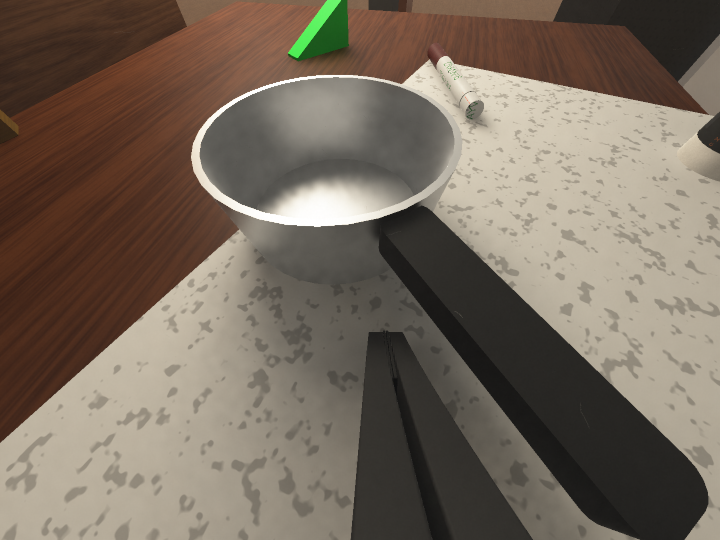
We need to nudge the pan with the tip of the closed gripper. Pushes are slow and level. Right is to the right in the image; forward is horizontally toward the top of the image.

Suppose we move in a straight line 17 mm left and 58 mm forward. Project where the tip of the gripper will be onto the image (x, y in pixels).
(349, 237)

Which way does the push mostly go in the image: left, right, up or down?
up

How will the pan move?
It slides along with almost no turn.

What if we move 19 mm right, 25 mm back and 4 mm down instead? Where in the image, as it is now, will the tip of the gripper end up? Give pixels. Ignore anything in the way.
(436, 408)
